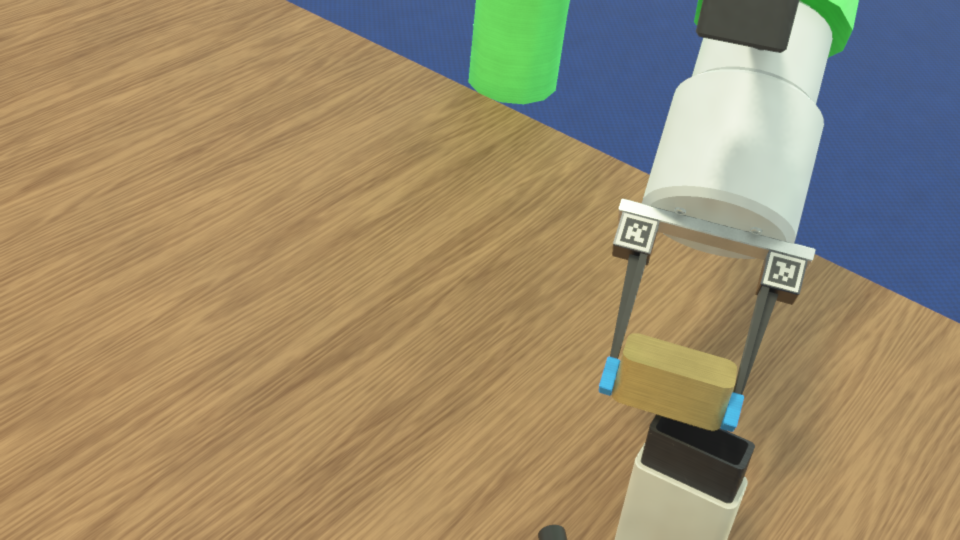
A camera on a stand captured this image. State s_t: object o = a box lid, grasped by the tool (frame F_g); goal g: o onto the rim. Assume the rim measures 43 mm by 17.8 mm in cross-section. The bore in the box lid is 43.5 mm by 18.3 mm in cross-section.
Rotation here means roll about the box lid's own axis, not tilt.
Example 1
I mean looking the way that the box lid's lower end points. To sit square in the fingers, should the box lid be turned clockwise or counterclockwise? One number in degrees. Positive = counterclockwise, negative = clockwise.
0

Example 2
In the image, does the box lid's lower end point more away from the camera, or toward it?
away
